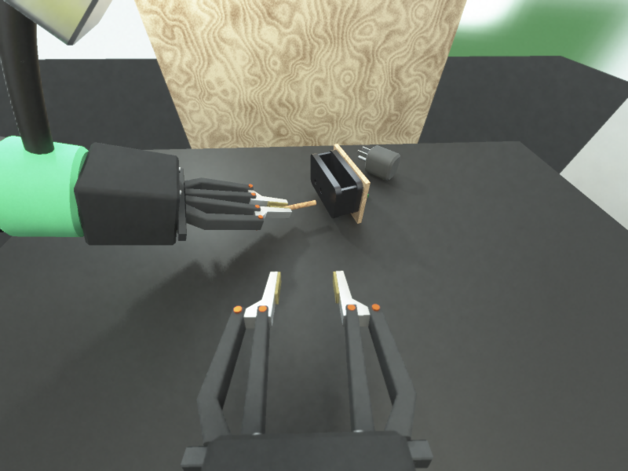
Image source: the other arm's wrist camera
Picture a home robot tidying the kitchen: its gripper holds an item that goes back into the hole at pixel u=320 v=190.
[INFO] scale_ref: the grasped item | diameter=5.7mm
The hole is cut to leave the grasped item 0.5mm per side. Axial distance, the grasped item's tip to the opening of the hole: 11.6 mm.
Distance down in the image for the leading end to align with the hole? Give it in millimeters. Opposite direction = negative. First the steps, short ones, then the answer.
Leading end at [315, 202], hole at [320, 190]
Gap along the axis ≈ 11.6 mm
Pushed straight in, it lands at [324, 200]
Its miss has a component of 10.3 px down in the image
Scale that way ≈ 0.85 px/mm
Offset = 10.3 / 0.85 = 12.1 mm
Answer: -12.1

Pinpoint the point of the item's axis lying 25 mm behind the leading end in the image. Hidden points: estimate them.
[294, 206]

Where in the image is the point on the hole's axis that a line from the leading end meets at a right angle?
[311, 192]
